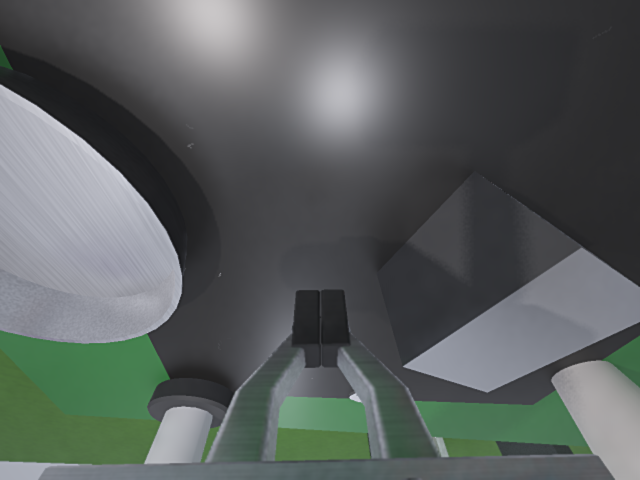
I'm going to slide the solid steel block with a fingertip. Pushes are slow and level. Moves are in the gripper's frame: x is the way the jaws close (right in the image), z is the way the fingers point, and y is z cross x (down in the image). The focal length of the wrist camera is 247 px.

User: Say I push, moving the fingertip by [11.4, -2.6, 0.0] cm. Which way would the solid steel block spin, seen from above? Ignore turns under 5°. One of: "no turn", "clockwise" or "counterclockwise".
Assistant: clockwise
